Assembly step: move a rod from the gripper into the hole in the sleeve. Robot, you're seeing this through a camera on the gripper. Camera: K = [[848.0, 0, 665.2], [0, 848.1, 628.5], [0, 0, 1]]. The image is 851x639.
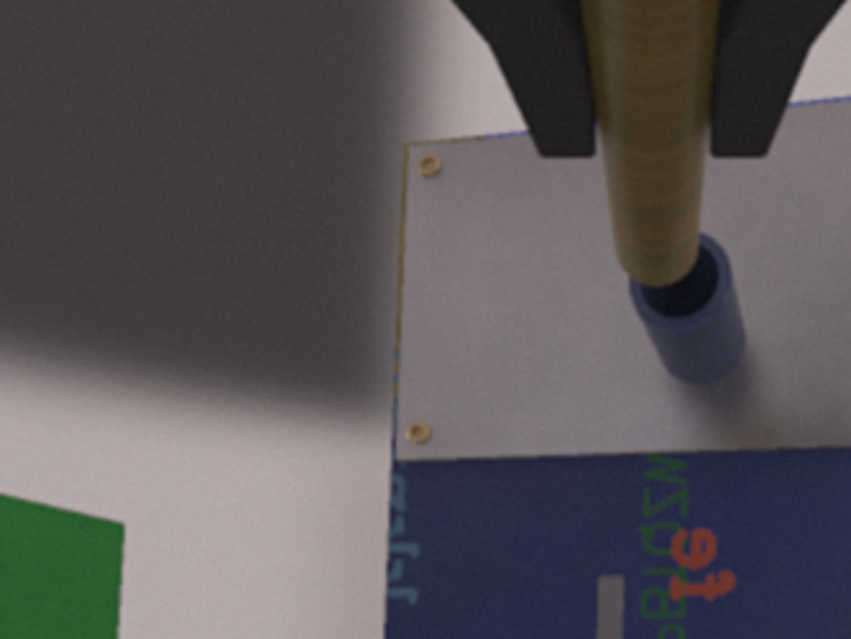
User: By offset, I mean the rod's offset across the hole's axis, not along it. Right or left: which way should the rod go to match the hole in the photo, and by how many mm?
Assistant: Right, 1 mm

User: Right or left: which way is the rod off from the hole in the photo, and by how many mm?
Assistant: Left, 1 mm

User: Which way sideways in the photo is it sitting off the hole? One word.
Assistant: left

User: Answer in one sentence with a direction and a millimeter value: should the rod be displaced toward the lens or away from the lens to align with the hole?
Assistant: It should be displaced 1 mm away from the lens.

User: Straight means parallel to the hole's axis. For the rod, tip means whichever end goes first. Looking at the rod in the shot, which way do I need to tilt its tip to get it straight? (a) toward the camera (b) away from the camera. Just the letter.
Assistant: a

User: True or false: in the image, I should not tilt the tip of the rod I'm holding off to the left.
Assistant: True

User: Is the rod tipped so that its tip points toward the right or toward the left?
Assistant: Its tip points toward the left.

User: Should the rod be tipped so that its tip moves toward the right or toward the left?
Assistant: Its tip should move toward the right.
